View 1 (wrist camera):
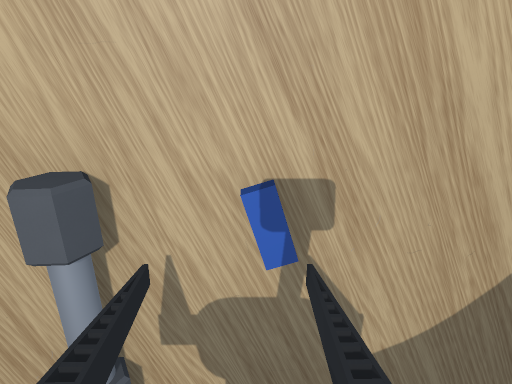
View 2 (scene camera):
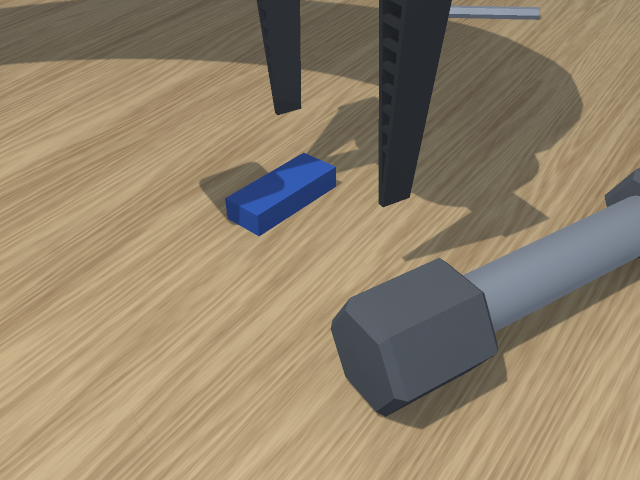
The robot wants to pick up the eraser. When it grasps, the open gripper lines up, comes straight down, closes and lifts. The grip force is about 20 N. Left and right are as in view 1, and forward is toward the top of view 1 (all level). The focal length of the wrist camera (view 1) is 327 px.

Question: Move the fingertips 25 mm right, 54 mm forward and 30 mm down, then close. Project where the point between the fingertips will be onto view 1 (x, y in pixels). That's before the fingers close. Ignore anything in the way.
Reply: (270, 168)

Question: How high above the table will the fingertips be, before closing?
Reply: 7 mm

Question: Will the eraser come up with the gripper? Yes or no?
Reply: No

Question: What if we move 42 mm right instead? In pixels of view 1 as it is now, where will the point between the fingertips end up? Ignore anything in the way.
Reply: (302, 273)
